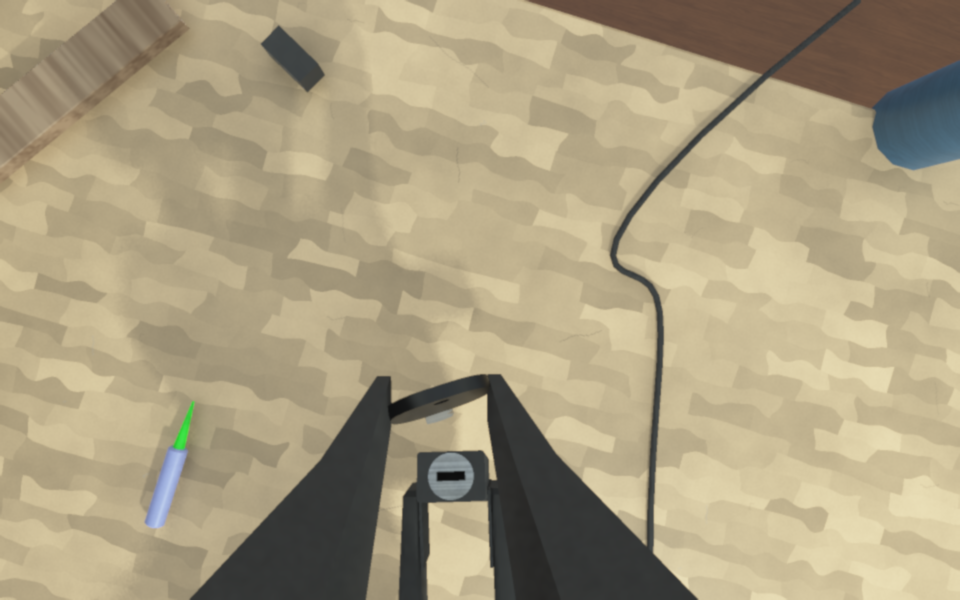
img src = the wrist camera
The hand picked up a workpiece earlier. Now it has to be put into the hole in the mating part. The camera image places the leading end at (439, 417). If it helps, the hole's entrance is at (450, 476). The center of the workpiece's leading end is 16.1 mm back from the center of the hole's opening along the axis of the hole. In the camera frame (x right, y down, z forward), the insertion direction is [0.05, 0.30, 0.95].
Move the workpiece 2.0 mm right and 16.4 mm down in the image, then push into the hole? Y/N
No. Tilt the workpiece's tail end 6.7° left, pivoting on its leading end. Twist it 17.1° clockwise, as seen from its tail end. Then make that move, and slide it straight in.
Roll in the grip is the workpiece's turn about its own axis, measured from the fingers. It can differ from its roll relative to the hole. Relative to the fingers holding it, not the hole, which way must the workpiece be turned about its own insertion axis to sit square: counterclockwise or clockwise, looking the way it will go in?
Clockwise
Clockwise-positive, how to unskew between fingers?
+17.1°
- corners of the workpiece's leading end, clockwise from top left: (434, 415), (442, 412), (444, 419), (436, 422)
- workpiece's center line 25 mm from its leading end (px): (439, 406)
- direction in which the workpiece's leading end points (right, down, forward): [-0.07, 0.28, 0.96]
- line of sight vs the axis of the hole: 6.3°
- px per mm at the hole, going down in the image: 3.3
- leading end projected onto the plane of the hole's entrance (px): (445, 423)
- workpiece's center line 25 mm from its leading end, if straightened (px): (428, 405)
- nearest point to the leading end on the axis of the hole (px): (445, 473)
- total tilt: 6.8°
